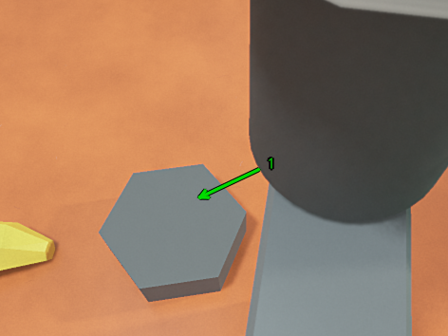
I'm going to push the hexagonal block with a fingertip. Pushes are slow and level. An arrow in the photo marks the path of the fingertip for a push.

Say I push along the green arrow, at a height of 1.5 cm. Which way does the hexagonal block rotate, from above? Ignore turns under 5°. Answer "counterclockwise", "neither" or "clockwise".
counterclockwise
